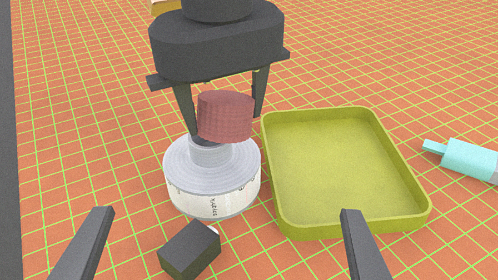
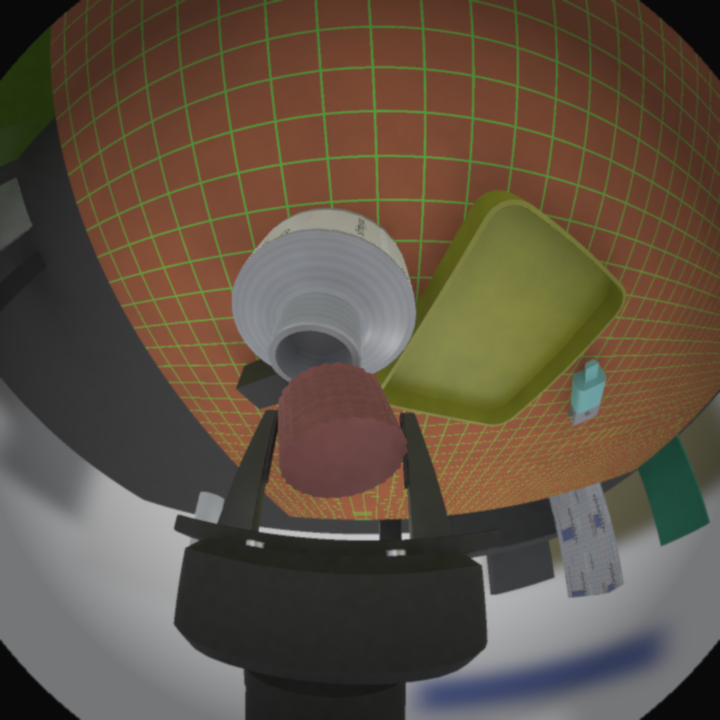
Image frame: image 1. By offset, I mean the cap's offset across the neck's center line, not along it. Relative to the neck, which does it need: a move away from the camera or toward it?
away

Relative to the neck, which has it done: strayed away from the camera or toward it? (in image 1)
toward

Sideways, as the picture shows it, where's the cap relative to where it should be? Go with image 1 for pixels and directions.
Too far right

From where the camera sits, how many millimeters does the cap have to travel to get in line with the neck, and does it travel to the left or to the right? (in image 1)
11.2 mm, to the left

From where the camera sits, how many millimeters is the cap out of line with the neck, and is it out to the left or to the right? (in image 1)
11.2 mm, to the right

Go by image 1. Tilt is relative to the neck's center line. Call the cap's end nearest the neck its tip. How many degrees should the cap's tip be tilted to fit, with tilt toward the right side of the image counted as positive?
9°

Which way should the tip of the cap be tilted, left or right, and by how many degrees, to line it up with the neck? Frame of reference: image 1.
Right, 9 degrees

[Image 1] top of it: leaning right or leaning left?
right

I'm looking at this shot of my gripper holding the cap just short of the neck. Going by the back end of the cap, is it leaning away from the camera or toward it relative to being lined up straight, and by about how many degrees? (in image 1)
Away from the camera, 16°

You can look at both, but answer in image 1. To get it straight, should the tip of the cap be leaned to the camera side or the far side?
Lean it 16° to the far side.
